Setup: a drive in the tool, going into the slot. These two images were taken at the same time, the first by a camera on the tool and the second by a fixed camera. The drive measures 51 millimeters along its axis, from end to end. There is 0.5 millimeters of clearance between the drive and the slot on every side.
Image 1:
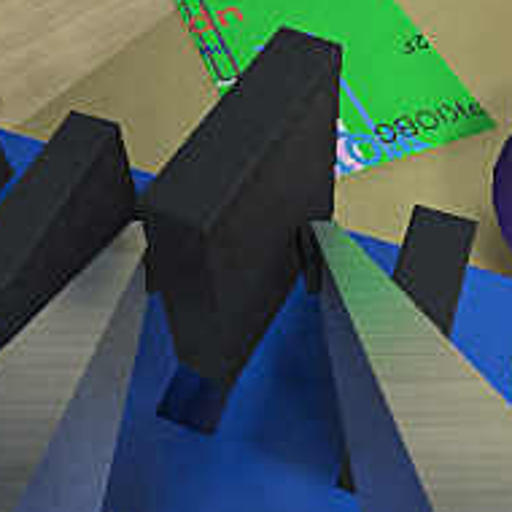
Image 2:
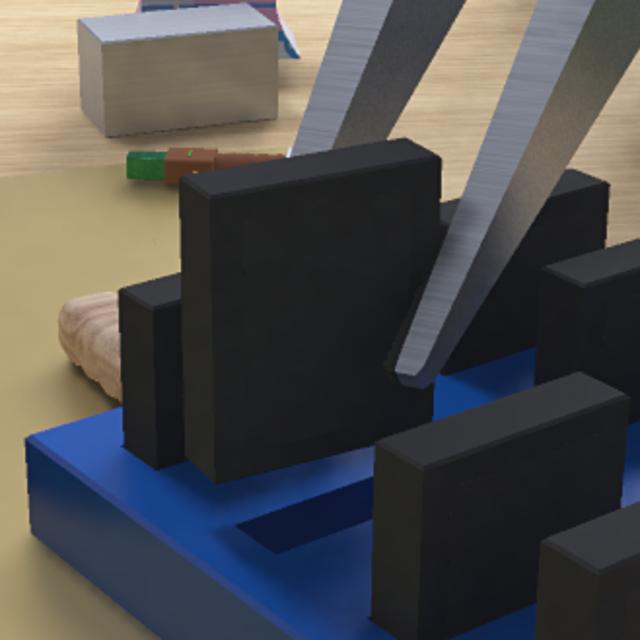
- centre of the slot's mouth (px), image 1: (226, 330)
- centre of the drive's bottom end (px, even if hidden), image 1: (260, 289)
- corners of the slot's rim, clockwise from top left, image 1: (238, 240), (289, 256), (212, 438), (154, 415)
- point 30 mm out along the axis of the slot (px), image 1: (214, 249)
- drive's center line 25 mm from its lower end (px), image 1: (255, 215)
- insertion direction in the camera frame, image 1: [0.06, 0.67, 0.74]
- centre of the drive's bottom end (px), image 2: (310, 445)
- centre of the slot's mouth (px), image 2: (355, 503)
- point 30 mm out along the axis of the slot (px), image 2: (358, 346)
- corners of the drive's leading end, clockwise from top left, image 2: (189, 459), (398, 409), (428, 432), (216, 484)
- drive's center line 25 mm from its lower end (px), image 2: (311, 312)
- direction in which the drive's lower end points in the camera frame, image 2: [0.00, 0.90, 0.43]
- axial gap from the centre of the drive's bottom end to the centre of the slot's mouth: 10.6 mm
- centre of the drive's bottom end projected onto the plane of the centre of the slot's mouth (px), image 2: (310, 499)
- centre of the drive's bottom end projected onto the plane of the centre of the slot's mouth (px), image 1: (262, 316)
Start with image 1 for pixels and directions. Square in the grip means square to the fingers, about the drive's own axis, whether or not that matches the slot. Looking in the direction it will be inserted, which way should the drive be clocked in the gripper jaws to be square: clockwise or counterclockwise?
Counterclockwise
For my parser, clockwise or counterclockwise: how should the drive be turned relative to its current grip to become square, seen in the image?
counterclockwise
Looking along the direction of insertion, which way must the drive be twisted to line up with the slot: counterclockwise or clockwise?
counterclockwise
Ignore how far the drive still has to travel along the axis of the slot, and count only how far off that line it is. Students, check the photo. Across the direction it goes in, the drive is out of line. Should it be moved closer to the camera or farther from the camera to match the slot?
Closer
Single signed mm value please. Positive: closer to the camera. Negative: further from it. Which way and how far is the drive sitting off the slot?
-2.3
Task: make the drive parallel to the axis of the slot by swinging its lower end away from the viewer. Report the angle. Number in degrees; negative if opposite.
0.0
